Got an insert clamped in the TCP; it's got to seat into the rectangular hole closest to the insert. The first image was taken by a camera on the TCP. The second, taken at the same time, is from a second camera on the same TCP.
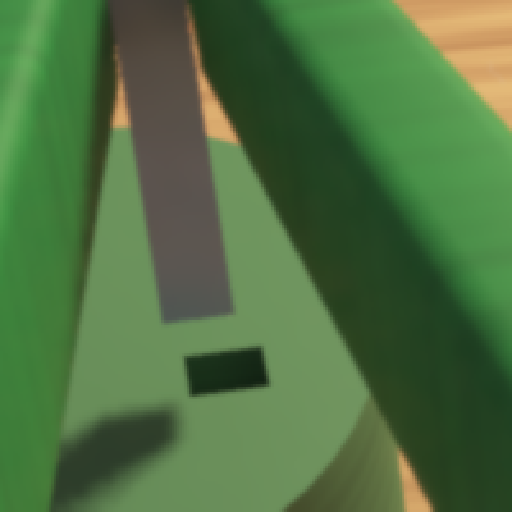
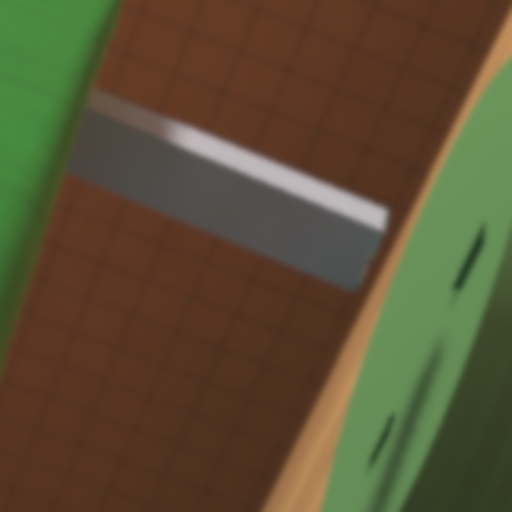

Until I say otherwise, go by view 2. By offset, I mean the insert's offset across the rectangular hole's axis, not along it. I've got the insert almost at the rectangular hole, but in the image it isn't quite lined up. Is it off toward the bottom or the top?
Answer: bottom
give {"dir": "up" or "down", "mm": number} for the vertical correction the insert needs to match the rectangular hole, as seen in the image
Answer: {"dir": "up", "mm": 2.0}
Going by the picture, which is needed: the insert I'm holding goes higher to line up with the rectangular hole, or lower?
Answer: higher
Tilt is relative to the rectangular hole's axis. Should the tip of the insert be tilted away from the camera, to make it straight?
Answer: Yes
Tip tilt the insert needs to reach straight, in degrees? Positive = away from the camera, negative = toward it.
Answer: +2°
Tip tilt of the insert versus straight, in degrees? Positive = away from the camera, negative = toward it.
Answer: -2°
